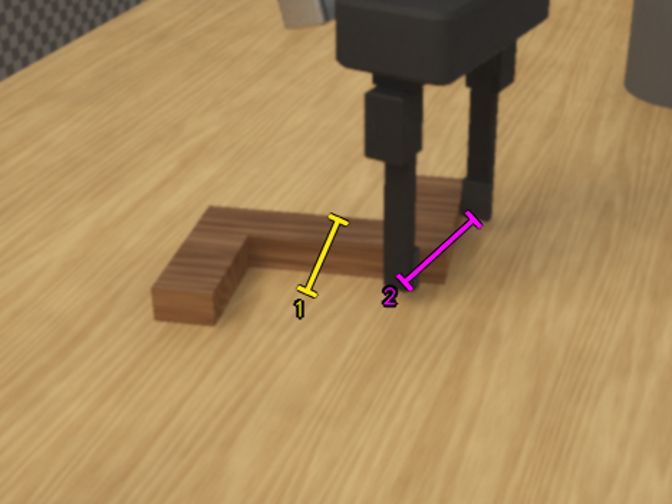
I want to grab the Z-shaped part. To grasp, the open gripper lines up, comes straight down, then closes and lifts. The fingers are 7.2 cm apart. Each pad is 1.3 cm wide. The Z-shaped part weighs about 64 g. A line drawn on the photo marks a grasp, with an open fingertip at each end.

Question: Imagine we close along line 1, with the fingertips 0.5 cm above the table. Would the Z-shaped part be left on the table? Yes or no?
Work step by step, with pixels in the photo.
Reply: Open fingertips: (307, 291) and (338, 219)
Way in: clear.
The fingers overlap it by 1.2 cm from their tips.
Width at the pads: 2.7 cm
Once gripped, the pads press on it head-on.
Weight: about 64 g
Center of mass: (323, 243), 0.2 cm horizontally from the middle of where it's gripped
The pads can hold that.
Answer: No
